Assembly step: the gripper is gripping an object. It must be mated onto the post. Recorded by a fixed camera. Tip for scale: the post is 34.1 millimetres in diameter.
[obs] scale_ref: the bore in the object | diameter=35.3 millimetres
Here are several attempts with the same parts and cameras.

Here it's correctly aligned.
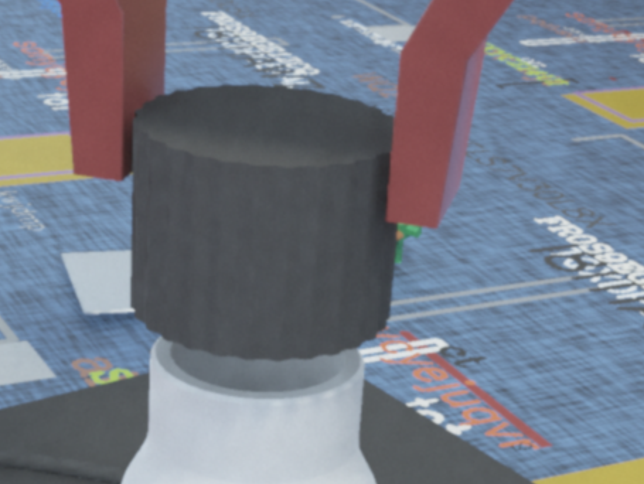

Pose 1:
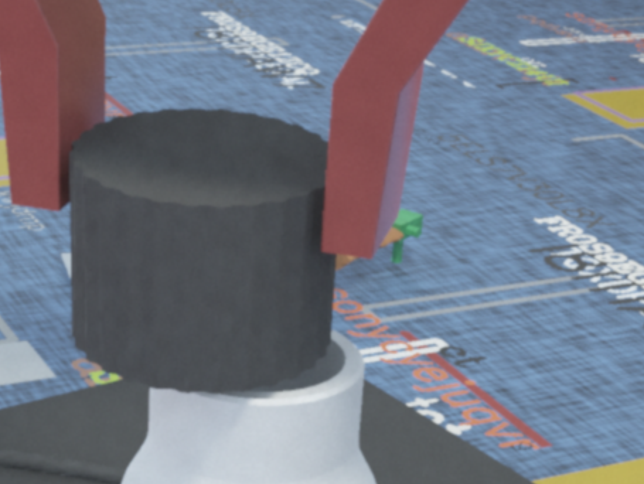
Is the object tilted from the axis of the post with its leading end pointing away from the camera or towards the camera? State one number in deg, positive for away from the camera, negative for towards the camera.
3
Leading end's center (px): (202, 331)
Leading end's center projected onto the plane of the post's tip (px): (202, 349)
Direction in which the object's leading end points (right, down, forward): [-0.08, 0.87, 0.48]

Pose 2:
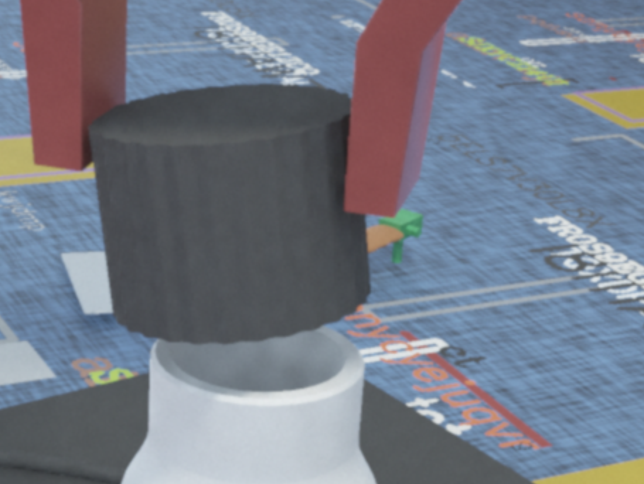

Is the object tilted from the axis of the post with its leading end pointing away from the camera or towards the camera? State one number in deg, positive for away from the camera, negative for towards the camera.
-4

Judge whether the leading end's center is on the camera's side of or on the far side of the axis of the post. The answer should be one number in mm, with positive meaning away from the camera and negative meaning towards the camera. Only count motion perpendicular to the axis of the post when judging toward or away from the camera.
1.6
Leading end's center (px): (242, 299)
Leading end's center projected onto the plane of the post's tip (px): (240, 348)
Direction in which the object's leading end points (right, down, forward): [0.06, 0.92, 0.38]
